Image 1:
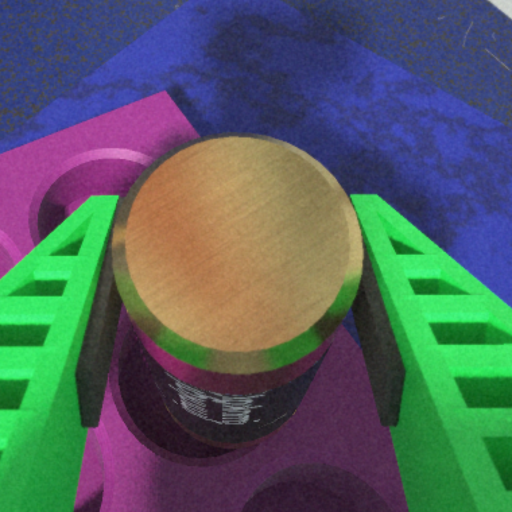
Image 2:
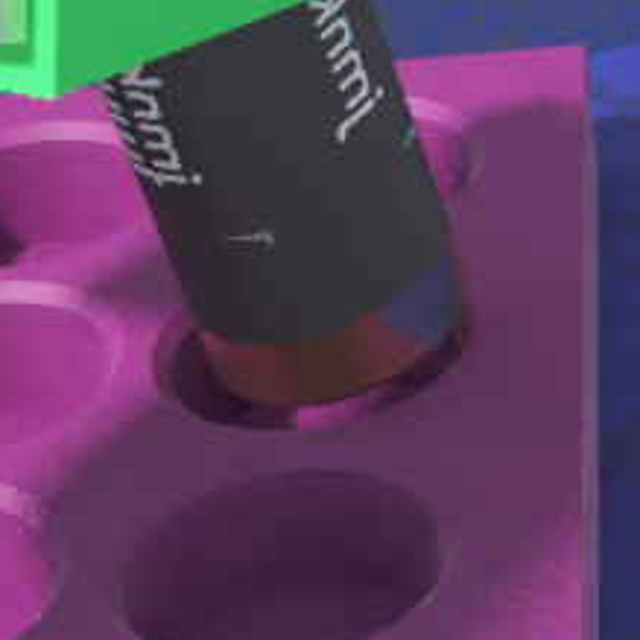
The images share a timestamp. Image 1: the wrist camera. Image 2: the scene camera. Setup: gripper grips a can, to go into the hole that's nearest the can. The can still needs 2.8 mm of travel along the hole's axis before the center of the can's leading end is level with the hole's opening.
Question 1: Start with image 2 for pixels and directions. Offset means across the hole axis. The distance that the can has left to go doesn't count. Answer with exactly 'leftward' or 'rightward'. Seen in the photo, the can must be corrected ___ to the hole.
leftward
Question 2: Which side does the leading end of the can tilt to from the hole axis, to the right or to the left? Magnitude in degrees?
right, 11 deg
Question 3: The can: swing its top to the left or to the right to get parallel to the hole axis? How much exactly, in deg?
right, 11 deg
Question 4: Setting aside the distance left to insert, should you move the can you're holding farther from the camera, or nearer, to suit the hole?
Farther
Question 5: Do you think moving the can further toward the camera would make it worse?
Yes
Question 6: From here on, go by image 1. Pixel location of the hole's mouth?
(201, 362)
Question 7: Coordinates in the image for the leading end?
(231, 363)
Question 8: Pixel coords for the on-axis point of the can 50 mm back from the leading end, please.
(234, 289)
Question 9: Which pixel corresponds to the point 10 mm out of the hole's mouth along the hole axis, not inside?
(206, 345)
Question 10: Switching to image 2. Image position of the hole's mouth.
(313, 336)
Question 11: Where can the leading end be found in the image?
(346, 333)
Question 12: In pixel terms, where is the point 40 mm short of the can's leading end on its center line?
(243, 61)
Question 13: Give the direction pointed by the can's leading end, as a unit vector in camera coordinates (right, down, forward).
[0.25, 0.87, 0.42]
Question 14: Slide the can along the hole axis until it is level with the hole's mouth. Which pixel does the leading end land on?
(349, 352)
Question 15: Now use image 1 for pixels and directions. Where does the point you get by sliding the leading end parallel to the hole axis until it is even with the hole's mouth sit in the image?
(229, 368)
